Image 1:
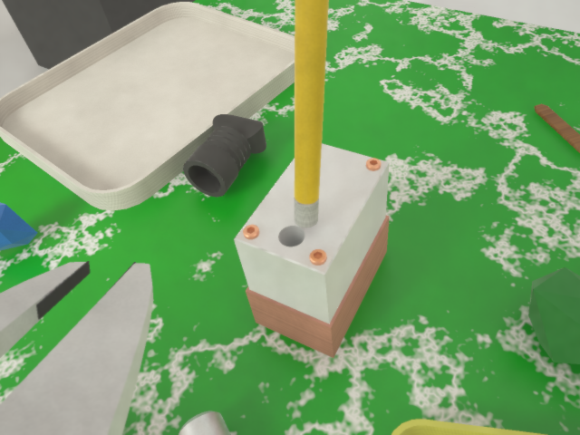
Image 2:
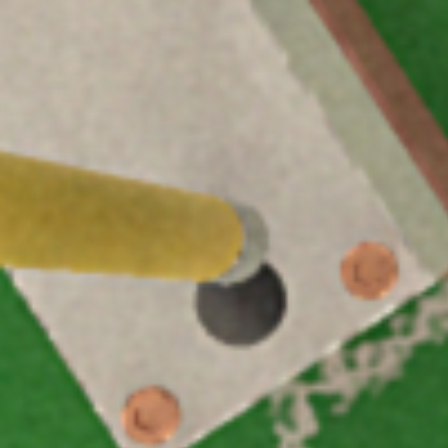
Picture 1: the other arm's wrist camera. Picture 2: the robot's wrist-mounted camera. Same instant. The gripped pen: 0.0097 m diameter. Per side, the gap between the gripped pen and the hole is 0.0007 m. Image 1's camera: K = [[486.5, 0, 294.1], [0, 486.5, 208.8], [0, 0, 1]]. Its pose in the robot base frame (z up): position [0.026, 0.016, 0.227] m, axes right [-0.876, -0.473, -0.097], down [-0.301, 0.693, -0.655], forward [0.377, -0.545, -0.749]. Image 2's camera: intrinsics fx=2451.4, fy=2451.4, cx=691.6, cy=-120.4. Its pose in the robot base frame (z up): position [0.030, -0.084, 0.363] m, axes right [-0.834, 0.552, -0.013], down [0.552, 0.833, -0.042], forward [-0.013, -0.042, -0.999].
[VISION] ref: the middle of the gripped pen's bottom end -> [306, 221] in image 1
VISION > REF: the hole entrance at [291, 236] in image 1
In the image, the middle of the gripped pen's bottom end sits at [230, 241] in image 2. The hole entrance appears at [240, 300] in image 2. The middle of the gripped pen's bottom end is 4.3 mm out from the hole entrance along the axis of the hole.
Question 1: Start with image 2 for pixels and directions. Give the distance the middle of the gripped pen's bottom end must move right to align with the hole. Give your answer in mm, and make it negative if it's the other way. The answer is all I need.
0
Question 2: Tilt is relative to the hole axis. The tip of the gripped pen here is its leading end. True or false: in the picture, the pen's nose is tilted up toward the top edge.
False
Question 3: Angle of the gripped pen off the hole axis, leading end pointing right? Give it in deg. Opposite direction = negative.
+3
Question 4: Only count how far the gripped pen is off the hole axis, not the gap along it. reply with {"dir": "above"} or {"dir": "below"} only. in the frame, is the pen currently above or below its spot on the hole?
{"dir": "above"}
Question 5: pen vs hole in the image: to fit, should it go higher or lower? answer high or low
low
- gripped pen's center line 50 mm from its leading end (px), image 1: [308, 114]
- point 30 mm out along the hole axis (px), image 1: [283, 185]
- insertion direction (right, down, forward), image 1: [0.10, 0.66, 0.75]
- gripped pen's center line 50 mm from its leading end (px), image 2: [104, 223]
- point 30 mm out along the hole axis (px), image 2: [185, 337]
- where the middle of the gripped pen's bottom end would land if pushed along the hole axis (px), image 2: [237, 238]
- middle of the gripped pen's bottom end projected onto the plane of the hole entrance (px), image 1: [306, 227]
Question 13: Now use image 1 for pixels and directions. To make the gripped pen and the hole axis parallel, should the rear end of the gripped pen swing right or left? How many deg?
left, 6 degrees
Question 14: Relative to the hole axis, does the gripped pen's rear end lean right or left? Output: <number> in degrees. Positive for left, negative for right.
-6
